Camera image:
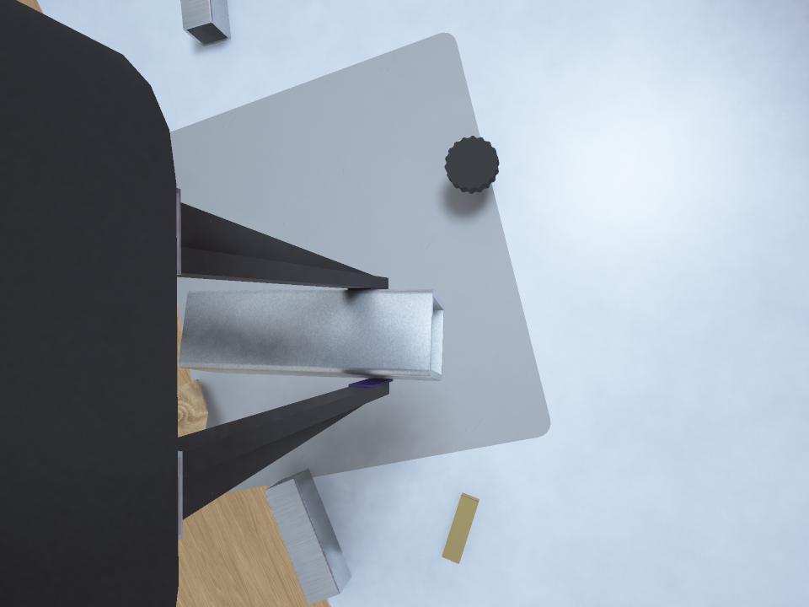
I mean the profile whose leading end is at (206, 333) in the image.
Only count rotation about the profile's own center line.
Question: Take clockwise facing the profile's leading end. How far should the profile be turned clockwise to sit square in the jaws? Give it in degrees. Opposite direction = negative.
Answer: +11
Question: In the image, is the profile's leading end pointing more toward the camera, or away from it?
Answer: away
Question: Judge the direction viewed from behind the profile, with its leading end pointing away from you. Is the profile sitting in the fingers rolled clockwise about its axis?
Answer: yes
